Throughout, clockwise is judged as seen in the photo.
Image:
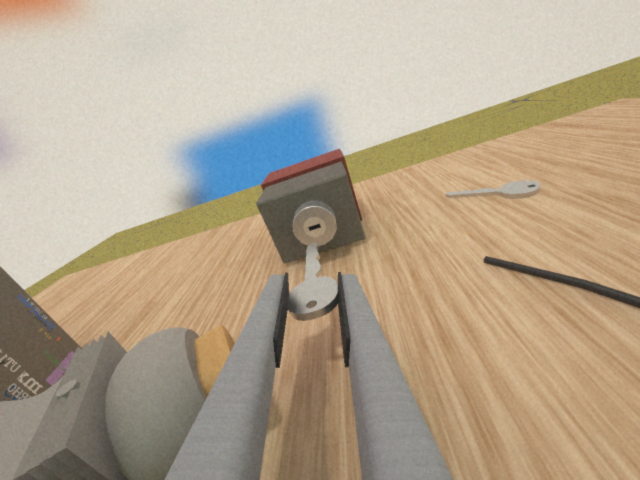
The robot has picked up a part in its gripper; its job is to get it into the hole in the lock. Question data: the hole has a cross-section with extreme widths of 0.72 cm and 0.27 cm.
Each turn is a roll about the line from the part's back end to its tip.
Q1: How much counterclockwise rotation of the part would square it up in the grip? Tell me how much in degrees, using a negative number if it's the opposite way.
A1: -18.7

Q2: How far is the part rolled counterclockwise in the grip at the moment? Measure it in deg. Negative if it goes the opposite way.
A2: +18.7
